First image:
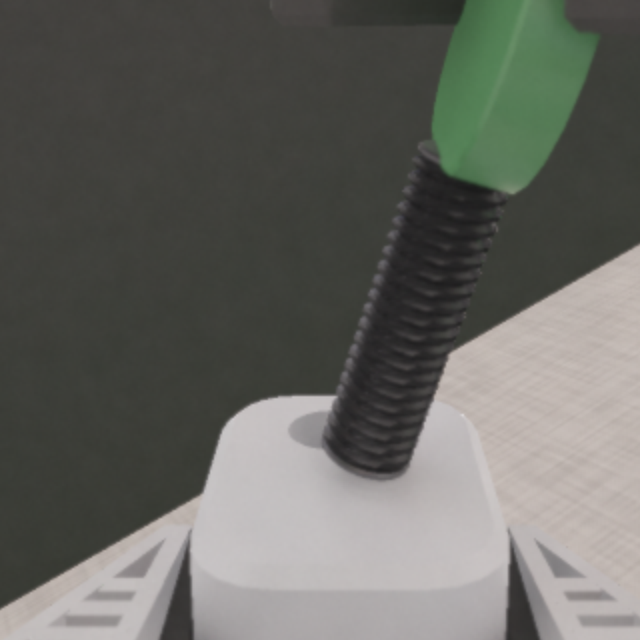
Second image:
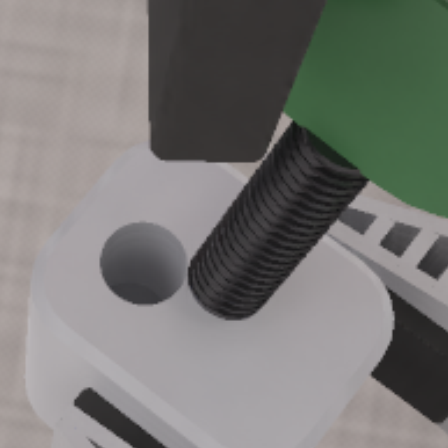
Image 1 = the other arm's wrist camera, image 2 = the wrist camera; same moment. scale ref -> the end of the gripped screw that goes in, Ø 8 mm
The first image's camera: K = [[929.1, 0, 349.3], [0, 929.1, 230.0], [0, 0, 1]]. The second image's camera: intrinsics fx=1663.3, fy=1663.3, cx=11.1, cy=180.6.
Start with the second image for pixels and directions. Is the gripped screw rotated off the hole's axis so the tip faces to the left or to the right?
left
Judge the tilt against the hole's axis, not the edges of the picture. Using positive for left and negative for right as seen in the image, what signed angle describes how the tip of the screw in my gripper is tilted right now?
10°
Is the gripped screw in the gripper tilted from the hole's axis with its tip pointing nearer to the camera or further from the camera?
nearer
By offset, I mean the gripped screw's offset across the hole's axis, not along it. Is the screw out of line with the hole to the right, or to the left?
right
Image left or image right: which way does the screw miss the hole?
Image right
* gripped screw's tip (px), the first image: [364, 453]
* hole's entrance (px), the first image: [332, 429]
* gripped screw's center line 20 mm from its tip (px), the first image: [439, 238]
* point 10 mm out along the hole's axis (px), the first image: [332, 325]
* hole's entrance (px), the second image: [143, 263]
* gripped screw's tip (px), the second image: [225, 284]
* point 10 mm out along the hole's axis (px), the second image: [153, 227]
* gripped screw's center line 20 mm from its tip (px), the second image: [312, 173]
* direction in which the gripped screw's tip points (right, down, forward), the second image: [-0.25, 0.51, 0.82]
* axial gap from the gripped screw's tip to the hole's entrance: 1.2 mm
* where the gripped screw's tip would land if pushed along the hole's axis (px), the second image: [224, 288]
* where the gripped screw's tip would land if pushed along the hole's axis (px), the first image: [364, 467]
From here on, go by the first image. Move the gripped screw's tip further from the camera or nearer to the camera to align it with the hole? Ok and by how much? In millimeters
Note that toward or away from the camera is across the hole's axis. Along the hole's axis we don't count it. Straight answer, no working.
7.3 mm further
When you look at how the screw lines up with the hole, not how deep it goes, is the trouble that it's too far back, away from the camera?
No
